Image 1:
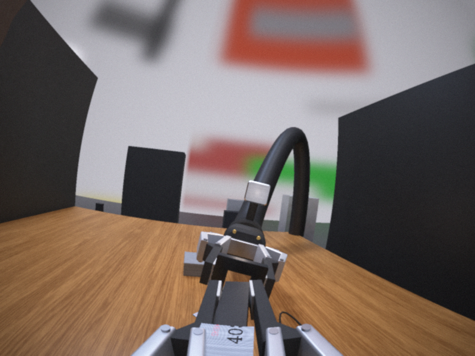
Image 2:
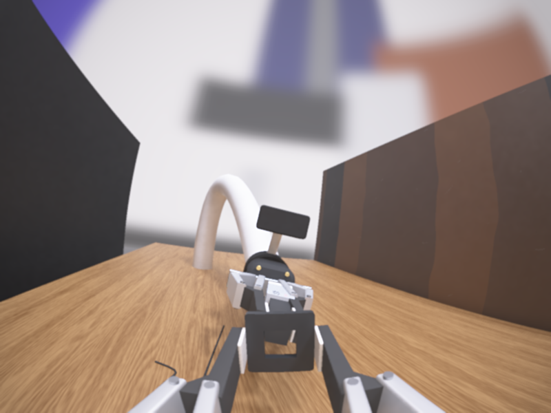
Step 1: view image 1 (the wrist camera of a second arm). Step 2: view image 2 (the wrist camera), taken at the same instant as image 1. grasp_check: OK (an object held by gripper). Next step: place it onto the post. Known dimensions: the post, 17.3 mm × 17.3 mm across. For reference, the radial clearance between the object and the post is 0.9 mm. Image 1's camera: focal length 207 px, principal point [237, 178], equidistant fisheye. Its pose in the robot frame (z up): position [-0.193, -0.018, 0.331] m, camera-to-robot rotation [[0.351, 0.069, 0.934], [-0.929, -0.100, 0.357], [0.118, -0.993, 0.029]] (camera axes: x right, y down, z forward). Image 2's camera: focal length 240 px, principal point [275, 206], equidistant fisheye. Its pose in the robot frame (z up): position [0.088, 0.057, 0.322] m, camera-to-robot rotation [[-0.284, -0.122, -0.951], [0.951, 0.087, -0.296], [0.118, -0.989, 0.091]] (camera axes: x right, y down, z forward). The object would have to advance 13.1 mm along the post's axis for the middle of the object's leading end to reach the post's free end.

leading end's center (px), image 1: [236, 283]
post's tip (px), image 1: [237, 291]
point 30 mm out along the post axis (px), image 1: [240, 274]
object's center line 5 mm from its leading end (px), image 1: [237, 280]
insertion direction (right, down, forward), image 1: [-0.09, -0.01, -1.00]
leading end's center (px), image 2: [280, 341]
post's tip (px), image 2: [277, 332]
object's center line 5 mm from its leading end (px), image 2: [280, 344]
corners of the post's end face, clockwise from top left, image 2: [267, 318], [293, 323], [286, 345], [261, 340]
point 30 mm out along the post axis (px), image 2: [277, 352]
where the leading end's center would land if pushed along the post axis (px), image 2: [280, 333]
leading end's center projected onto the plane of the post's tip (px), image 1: [235, 291]

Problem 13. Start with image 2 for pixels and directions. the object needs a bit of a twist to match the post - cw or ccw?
cw

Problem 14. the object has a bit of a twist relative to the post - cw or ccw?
ccw

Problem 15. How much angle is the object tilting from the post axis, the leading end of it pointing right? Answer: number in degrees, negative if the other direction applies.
0

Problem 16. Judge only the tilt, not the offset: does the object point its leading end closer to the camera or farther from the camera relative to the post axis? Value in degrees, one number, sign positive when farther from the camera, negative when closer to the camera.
0

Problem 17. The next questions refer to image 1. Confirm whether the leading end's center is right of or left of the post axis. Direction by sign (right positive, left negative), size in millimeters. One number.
-2

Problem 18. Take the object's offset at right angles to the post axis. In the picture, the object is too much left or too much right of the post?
Too much left
